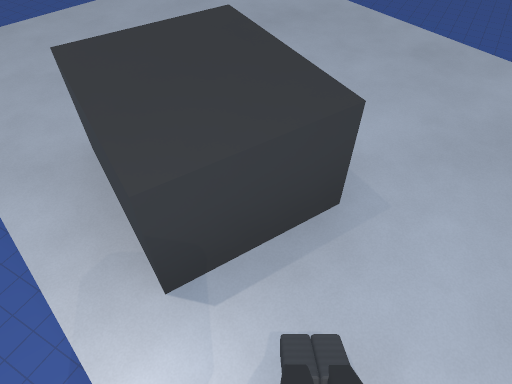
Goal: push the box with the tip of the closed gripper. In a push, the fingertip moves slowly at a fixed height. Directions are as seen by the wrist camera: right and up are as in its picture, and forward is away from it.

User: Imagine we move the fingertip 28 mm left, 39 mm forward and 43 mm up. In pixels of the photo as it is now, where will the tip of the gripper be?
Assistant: [227, 200]

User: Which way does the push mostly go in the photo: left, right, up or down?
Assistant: up

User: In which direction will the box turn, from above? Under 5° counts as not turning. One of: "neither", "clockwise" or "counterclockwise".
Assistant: neither

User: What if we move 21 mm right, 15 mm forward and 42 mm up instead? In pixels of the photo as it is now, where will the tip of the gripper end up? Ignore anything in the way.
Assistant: [363, 205]

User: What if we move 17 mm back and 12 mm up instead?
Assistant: [318, 323]
